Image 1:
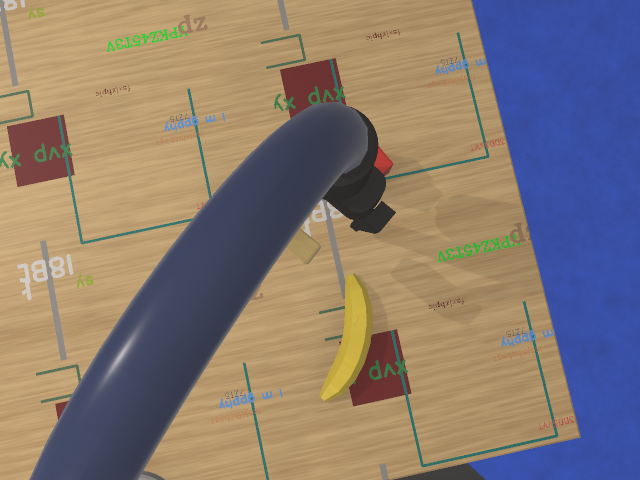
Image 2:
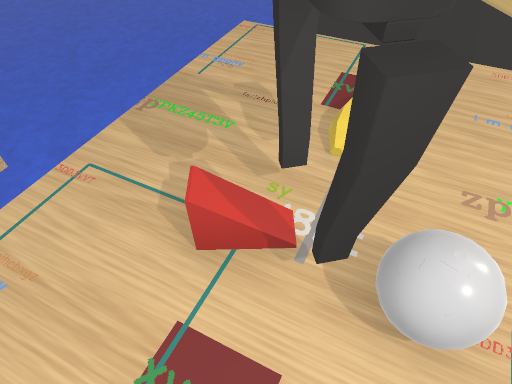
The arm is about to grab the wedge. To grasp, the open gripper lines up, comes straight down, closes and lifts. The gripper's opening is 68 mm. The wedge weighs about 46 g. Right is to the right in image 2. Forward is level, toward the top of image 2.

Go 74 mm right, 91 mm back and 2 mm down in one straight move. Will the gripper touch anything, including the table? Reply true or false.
true
